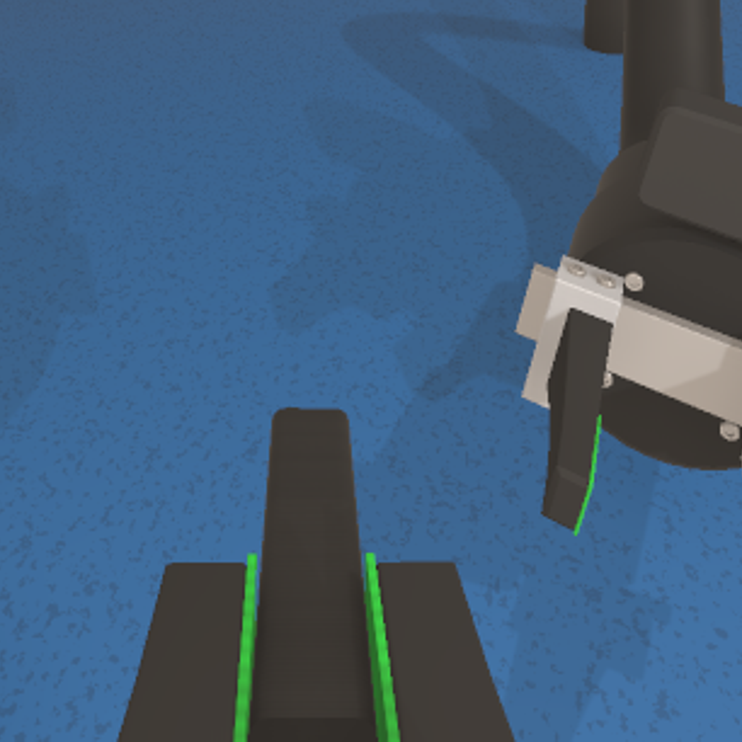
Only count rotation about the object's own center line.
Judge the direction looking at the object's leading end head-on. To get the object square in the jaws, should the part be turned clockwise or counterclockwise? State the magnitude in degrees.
0°
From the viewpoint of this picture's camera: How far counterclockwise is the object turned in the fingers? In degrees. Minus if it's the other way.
0
